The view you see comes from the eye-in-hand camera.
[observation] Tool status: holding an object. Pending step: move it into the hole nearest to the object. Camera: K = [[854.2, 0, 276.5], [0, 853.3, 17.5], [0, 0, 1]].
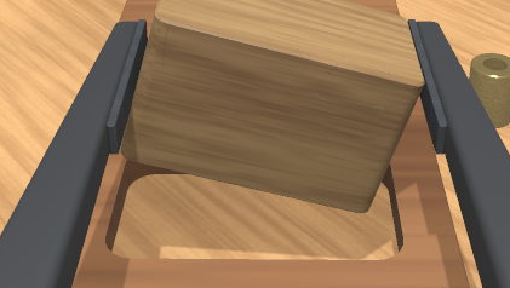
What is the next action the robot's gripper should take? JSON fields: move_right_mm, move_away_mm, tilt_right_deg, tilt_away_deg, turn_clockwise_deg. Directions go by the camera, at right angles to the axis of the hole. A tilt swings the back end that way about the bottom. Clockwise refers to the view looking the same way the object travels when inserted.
{"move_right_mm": 1.5, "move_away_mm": -9.2, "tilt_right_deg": -16, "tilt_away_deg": 1, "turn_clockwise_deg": 1}

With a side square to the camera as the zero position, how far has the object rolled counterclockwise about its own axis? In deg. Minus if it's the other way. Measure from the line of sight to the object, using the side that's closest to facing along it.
9
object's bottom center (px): (248, 146)
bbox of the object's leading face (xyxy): [119, 83, 368, 215]
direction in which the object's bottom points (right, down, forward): [-0.28, 0.85, 0.45]
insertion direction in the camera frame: [0.00, 0.89, 0.46]
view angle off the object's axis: 55°
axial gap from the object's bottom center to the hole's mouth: 7.8 mm
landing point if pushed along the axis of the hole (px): (248, 173)
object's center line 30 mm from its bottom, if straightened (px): (246, 29)
